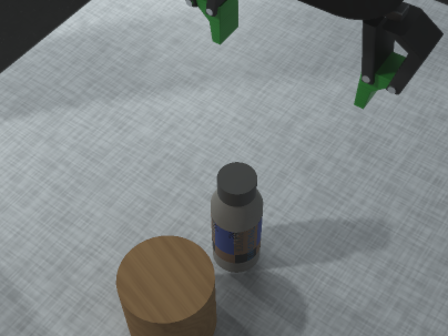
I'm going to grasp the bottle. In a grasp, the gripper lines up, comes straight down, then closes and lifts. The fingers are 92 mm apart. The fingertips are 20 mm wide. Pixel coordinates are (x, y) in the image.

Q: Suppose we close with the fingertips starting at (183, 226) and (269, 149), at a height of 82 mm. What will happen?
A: It's held firmly, and lifts cleanly.
